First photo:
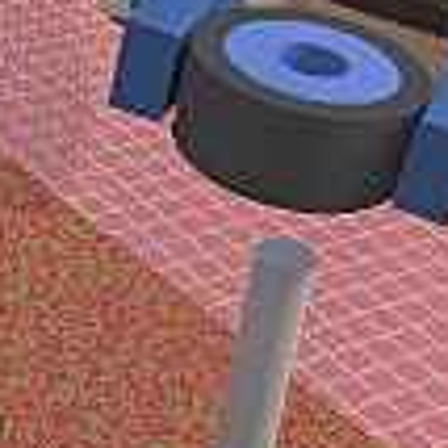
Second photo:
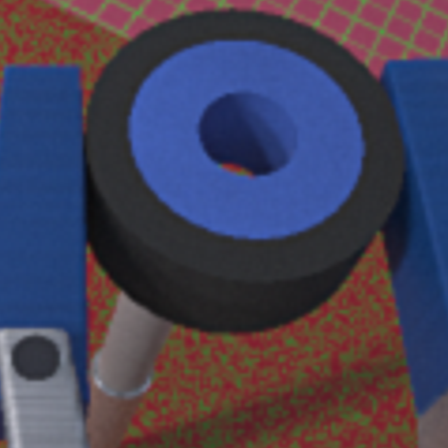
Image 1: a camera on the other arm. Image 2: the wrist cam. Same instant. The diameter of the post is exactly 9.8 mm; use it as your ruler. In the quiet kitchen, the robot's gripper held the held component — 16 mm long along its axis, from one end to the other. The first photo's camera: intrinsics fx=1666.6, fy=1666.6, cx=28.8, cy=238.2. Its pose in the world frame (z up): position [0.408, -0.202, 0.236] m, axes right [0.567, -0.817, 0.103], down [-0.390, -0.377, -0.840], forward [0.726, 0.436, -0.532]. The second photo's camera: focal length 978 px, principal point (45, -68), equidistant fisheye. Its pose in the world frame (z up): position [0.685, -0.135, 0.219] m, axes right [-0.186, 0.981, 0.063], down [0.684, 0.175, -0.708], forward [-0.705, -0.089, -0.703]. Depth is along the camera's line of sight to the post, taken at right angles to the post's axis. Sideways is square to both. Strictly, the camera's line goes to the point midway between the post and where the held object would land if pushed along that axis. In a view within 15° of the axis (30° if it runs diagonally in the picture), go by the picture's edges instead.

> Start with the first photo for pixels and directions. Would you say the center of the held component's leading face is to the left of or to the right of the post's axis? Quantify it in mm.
left, 3.2 mm

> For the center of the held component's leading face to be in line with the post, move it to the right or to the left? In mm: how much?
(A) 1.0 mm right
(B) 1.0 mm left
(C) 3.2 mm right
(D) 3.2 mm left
C

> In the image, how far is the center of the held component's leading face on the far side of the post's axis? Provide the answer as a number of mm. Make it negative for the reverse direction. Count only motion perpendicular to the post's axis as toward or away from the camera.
2.8
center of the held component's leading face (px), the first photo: (286, 153)
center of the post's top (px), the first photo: (286, 253)
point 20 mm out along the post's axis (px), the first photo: (310, 143)
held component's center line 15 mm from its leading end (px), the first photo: (310, 66)
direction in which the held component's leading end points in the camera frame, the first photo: [-0.15, 0.83, 0.53]
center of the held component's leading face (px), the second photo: (224, 202)
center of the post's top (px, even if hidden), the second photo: (172, 244)
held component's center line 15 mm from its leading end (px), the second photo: (246, 138)
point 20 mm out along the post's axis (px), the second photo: (200, 170)
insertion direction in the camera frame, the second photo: [-0.06, 0.71, 0.70]
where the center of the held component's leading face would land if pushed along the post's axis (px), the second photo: (199, 257)
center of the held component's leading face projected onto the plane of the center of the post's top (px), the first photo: (268, 240)

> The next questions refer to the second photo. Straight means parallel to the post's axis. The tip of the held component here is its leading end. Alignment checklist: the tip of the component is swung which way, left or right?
right

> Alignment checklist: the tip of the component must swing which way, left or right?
left
